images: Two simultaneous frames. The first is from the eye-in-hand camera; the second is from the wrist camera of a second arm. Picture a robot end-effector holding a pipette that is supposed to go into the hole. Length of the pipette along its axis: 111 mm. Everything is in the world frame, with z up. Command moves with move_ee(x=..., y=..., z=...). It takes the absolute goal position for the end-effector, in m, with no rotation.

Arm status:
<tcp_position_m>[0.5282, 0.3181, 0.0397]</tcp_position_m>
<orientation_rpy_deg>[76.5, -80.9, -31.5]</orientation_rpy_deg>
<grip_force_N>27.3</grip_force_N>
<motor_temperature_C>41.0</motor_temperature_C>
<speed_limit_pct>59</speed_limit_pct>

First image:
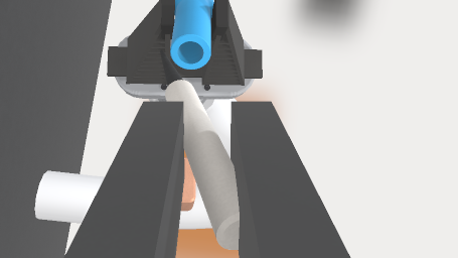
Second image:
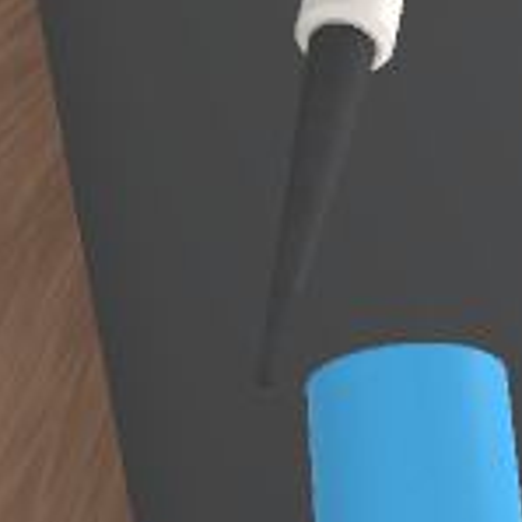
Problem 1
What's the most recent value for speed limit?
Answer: 59%
